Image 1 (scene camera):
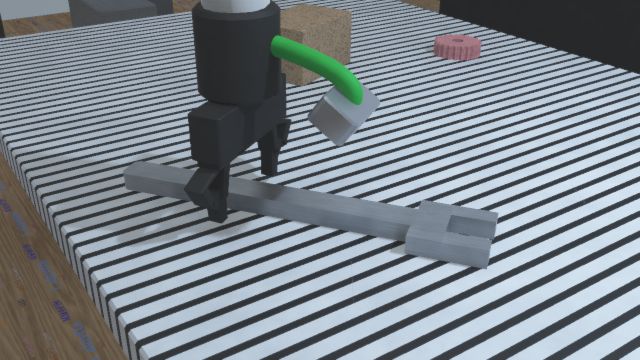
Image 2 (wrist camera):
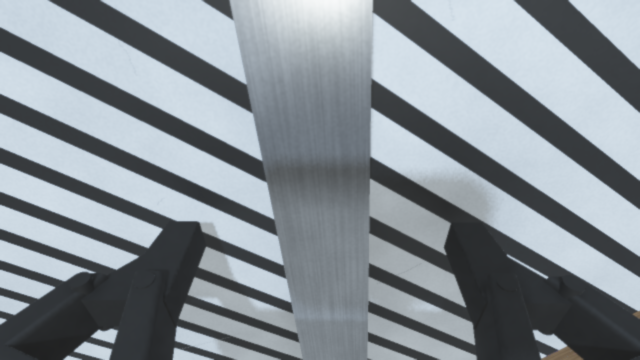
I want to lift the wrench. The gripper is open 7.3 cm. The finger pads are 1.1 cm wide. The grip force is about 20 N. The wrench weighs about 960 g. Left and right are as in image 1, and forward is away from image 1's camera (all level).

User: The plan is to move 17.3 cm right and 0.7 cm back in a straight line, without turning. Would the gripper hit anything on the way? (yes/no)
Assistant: yes
